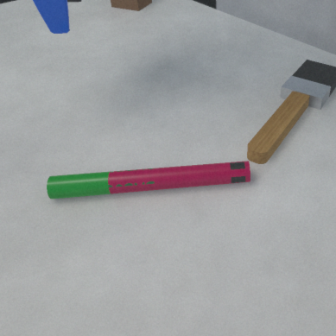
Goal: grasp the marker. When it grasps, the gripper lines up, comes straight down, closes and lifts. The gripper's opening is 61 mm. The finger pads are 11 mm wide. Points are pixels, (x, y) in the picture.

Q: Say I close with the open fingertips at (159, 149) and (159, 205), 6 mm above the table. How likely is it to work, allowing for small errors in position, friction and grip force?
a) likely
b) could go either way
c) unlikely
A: a
